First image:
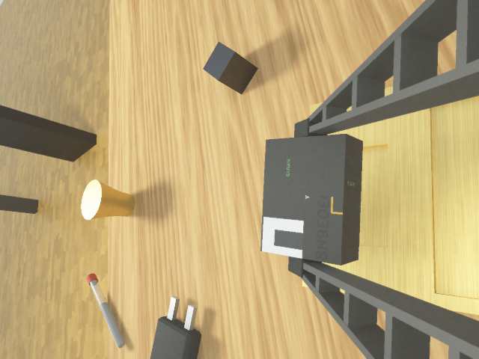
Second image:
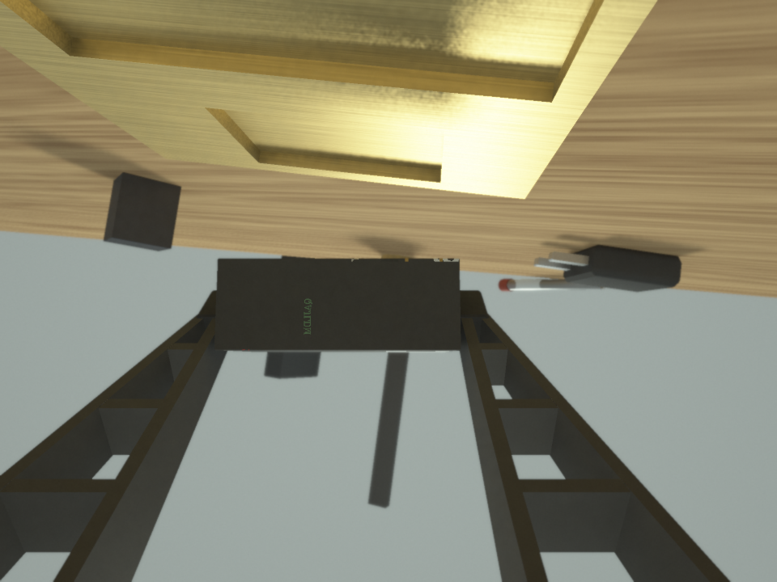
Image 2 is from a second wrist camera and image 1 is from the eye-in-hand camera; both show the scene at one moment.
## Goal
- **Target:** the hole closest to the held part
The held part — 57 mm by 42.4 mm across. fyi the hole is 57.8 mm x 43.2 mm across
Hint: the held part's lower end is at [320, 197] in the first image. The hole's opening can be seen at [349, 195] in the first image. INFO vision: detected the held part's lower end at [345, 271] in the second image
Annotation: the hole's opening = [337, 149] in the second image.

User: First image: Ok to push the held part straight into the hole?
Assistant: Not yet. Tilt the held part's tail end 7° up in the image and 4° away from the camera, pivoting on its leading end. Twist it 4° counterclockwise, as seen from its tail end. Shift the held part 6.9 mm up in the image. Then slide it straight in.
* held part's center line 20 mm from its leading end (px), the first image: [301, 196]
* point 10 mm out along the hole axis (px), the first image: [342, 192]
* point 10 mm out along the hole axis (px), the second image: [332, 185]
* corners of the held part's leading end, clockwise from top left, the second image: [217, 258], [459, 258], [442, 282], [258, 282]
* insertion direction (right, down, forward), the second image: [0.13, -0.99, 0.07]
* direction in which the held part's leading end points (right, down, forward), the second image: [0.00, -0.99, 0.12]
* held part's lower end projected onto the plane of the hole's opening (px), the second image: [361, 154]
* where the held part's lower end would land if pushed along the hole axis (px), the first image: [346, 206]
